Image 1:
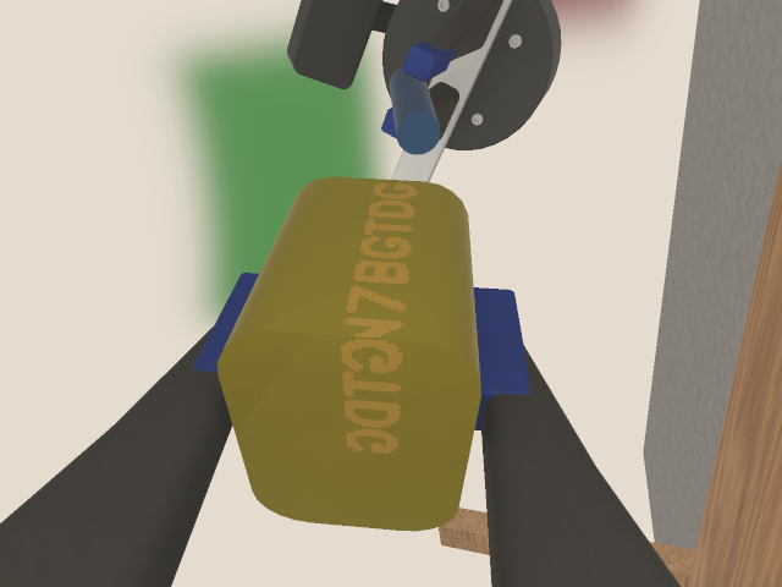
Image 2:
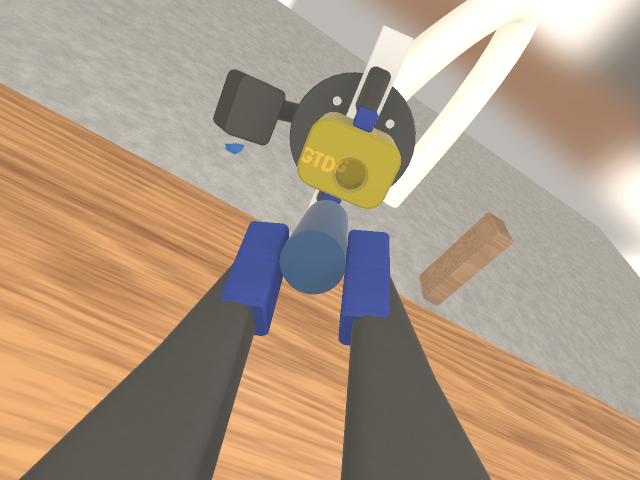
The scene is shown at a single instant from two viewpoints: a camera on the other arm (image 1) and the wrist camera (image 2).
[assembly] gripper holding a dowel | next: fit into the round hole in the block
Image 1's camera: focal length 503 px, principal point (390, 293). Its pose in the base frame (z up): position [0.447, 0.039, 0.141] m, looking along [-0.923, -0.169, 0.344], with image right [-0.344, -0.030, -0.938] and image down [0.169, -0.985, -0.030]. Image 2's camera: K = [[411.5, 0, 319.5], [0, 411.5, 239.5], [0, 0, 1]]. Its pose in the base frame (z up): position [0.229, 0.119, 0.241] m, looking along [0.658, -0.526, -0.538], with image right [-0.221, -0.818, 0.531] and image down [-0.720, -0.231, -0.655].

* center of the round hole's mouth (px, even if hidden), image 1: (398, 289)
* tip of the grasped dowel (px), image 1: (418, 134)
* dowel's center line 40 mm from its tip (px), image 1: (407, 84)
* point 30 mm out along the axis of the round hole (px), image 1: (407, 209)
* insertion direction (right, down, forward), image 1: [-0.08, 0.63, -0.77]
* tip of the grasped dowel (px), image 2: (326, 221)
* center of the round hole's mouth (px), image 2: (350, 175)
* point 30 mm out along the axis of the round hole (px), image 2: (347, 194)
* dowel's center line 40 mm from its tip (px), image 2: (312, 263)
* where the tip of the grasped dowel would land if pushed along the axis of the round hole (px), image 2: (338, 173)
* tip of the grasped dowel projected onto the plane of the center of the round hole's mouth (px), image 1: (404, 268)
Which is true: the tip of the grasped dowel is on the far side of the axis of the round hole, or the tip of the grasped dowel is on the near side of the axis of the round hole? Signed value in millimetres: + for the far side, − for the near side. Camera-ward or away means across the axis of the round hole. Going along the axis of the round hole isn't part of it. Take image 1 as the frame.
-4.8
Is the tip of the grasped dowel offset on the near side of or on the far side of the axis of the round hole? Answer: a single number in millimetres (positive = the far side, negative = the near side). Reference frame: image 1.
-4.8
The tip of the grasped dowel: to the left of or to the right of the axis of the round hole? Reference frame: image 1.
right
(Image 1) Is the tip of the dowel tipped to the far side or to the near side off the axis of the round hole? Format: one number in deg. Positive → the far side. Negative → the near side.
1
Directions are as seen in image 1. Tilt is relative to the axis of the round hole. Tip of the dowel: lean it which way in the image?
Left
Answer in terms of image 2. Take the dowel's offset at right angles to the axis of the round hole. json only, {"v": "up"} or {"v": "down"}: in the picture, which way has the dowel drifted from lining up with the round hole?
{"v": "up"}
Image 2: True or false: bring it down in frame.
True
